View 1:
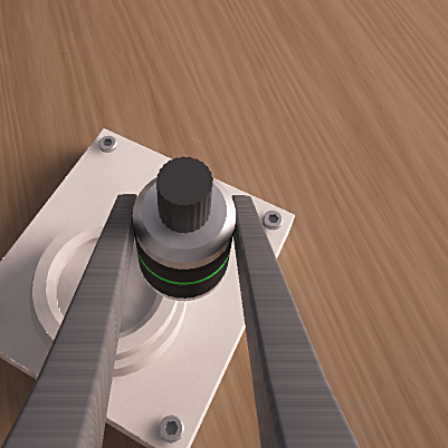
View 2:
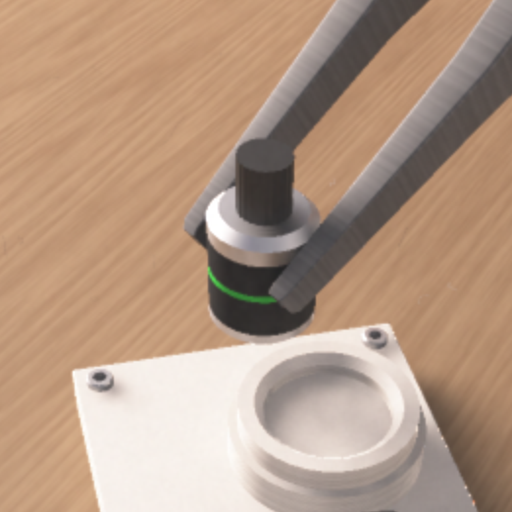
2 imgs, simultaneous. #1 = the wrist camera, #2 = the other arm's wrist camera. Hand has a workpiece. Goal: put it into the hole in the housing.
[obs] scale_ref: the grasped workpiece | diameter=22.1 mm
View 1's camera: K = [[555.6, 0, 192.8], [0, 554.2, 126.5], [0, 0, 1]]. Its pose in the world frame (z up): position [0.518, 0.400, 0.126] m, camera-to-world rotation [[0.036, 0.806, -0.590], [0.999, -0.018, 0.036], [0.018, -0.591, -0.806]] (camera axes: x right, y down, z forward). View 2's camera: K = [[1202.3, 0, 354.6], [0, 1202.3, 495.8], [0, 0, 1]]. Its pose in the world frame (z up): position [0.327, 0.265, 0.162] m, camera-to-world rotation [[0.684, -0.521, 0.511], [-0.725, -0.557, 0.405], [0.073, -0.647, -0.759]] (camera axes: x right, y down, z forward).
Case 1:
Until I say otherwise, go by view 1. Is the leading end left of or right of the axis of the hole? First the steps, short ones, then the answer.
Leading end at (183, 260), hole at (106, 279)
Gap along the axis ≈ 11.2 mm
Pushed straight in, it lands at (183, 276)
Its miss has a component of 76.7 px right
Scale that way ≈ 3.8 px/mm
Offset = 76.7 / 3.8 = 20.2 mm
Final answer: right

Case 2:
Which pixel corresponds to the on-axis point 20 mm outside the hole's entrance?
(97, 248)

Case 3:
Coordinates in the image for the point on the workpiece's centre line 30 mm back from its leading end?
(184, 202)

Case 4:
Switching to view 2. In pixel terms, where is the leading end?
(262, 315)

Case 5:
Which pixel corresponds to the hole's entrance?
(329, 403)

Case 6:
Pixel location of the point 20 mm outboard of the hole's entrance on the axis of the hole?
(334, 331)

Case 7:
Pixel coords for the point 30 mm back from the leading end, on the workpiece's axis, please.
(264, 195)

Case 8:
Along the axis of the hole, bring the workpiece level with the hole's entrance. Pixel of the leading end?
(261, 354)

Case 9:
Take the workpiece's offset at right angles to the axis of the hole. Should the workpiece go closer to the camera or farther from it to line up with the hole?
Closer

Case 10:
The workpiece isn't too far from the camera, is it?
Yes, it is.

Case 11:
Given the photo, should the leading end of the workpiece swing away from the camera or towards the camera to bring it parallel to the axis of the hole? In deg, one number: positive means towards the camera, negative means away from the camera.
0
